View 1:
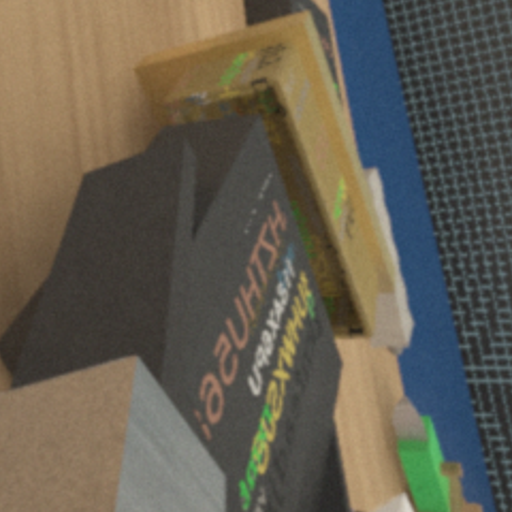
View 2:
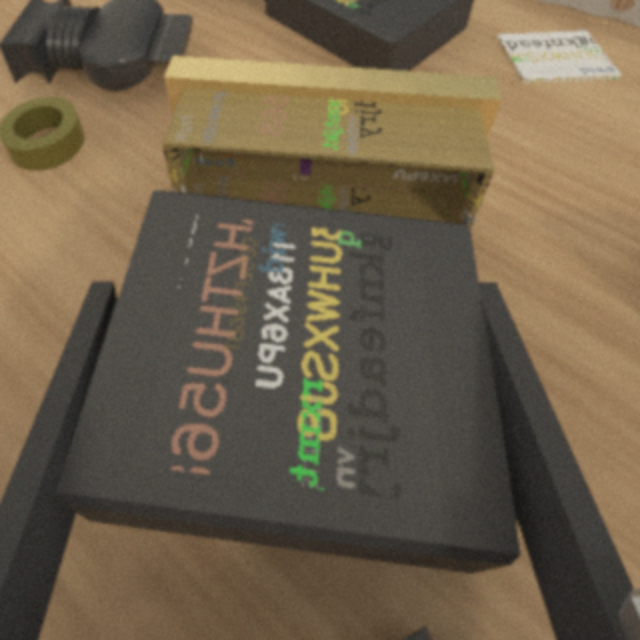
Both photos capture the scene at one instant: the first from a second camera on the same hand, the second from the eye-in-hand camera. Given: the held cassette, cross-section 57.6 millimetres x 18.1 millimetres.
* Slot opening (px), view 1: x=273, y=227
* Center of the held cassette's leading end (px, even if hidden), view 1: x=260, y=248
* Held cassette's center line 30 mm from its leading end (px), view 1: x=206, y=391
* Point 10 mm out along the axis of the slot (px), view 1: x=262, y=262
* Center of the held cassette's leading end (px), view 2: x=306, y=229
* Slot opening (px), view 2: x=321, y=194
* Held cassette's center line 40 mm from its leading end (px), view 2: x=286, y=471
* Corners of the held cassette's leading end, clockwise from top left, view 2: x=160, y=189, x=461, y=223, x=439, y=265, x=169, y=234
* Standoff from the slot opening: 9.1 mm
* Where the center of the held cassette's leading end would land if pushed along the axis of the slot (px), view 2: x=309, y=192
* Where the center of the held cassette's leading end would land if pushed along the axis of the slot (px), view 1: x=270, y=217
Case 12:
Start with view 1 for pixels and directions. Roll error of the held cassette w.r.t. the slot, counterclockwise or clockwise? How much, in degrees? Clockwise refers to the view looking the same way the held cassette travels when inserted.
Clockwise, 3.1°
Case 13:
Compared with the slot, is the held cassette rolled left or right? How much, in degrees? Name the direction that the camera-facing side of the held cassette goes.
Right, 3.1°
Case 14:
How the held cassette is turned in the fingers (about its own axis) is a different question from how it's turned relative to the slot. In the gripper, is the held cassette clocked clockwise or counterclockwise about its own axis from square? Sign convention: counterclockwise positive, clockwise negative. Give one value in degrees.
-2.9
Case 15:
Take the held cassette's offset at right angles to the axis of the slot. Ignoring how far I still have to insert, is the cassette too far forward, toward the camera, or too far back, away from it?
It's too far forward.
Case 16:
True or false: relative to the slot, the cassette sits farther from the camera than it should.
False
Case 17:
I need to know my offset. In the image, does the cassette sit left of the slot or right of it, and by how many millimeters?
Left of it, 1.1 mm
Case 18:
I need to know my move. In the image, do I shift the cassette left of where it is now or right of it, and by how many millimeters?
Right of it, 1.1 mm
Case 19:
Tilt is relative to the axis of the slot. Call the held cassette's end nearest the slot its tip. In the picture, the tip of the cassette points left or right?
right
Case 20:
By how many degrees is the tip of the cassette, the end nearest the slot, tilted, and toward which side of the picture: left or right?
2.4° to the right
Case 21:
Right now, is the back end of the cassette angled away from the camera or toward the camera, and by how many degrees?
Away from the camera, 1.9 degrees
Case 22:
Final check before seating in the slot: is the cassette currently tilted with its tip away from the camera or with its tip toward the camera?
It is tilted with its tip 1.9° toward the camera.
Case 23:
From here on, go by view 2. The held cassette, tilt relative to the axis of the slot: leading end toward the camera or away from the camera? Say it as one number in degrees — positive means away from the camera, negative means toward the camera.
-3.1
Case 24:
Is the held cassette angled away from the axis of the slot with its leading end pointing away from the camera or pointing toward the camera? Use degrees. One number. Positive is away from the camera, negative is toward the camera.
-3.1
